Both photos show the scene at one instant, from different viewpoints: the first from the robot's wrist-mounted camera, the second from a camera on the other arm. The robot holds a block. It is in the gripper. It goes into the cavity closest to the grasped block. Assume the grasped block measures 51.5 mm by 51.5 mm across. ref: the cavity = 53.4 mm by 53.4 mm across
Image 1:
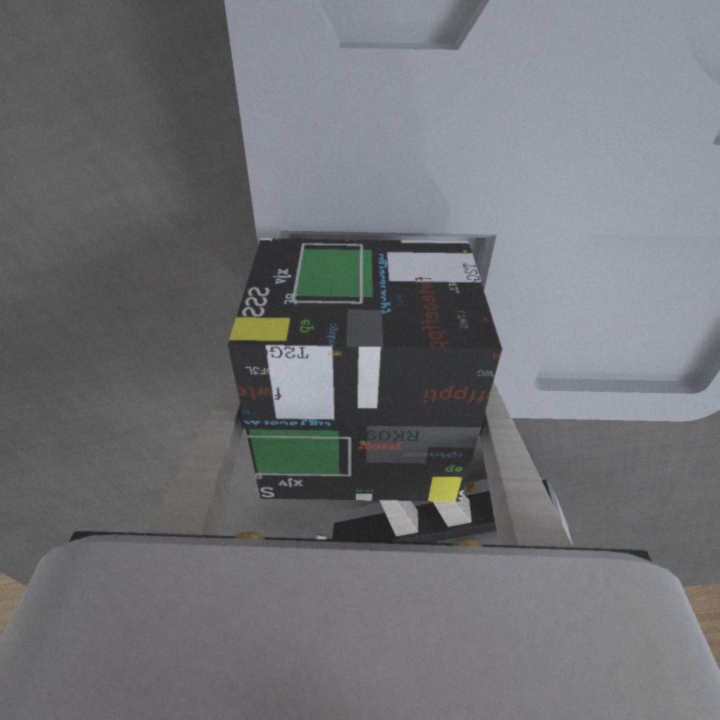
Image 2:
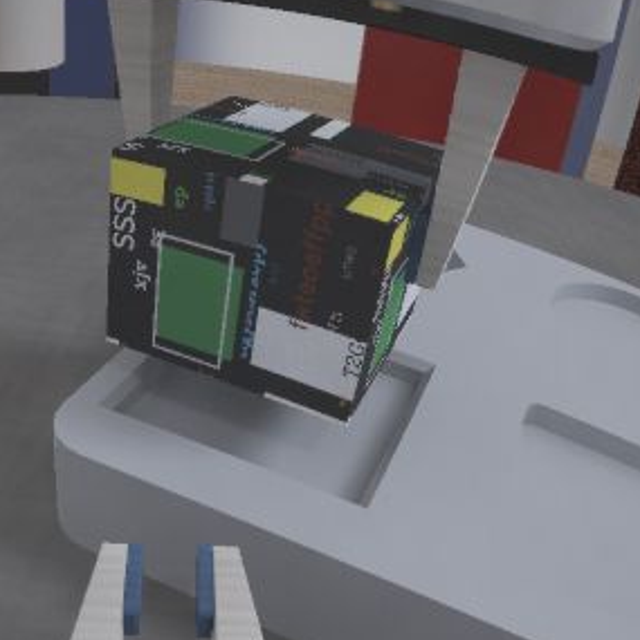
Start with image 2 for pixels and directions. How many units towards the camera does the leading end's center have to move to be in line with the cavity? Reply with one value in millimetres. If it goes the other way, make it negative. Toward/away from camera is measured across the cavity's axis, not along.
+7.3

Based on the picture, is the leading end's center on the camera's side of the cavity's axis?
No

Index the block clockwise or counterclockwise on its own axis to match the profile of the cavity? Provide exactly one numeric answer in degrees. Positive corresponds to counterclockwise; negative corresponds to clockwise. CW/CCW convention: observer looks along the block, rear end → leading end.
0

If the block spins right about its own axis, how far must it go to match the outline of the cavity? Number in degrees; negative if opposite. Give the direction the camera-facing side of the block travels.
0
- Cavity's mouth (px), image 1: (383, 319)
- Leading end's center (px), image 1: (362, 322)
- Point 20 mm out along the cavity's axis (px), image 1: (384, 363)
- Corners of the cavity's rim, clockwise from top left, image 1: (287, 237), (487, 241), (458, 383), (301, 380)
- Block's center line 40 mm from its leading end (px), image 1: (362, 431)
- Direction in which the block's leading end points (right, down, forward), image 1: [0.01, -0.68, 0.74]
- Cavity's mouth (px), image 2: (282, 381)
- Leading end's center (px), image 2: (271, 325)
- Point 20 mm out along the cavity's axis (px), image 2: (295, 301)
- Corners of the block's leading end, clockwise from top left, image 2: (106, 341), (215, 251), (411, 316), (345, 427)
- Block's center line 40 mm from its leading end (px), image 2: (298, 152)
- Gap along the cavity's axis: 9.2 mm
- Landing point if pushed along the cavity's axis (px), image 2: (265, 359)
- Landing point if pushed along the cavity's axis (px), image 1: (362, 303)
